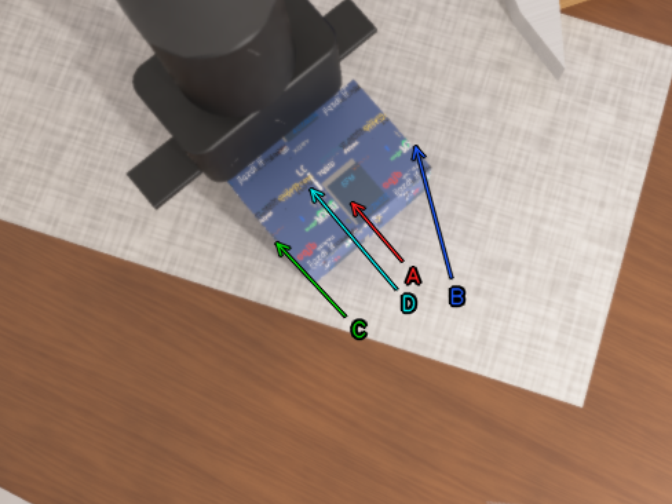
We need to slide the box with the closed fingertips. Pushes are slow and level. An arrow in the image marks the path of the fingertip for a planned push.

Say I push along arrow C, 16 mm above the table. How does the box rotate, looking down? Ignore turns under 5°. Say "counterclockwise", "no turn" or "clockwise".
clockwise
